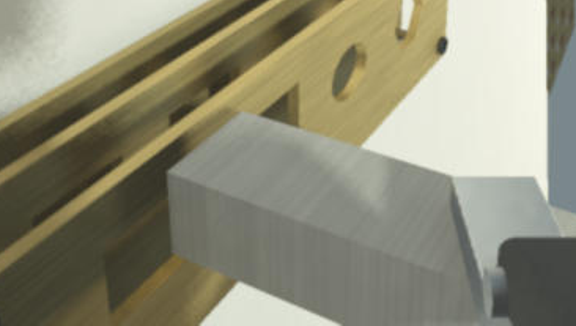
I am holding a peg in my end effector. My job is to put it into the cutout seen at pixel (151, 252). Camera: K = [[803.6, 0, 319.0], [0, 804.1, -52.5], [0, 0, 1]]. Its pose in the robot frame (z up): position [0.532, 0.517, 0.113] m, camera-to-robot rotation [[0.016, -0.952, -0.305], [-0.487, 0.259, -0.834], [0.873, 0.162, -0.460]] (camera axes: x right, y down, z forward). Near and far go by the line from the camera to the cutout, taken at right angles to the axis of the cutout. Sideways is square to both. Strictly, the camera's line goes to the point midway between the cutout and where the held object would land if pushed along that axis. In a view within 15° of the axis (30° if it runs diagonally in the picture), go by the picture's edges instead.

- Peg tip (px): (209, 179)
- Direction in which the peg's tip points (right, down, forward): [-0.87, -0.16, 0.46]
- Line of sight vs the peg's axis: 60 degrees
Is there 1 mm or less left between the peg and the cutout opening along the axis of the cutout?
No
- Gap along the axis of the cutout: 5.8 mm
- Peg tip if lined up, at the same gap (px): (178, 263)
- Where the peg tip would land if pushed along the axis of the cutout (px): (182, 169)
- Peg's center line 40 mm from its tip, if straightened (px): (421, 256)
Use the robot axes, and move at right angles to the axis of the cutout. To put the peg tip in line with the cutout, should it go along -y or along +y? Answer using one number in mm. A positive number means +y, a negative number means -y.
9.2
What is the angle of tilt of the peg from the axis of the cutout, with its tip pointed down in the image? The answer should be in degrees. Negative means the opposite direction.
0
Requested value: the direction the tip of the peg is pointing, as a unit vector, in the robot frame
[0.00, 0.00, -1.00]
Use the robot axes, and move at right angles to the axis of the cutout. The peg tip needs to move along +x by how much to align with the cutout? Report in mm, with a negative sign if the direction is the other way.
-11.3
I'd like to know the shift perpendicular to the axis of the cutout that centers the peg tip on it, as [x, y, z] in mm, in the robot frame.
[-11.3, 9.2, 0.0]
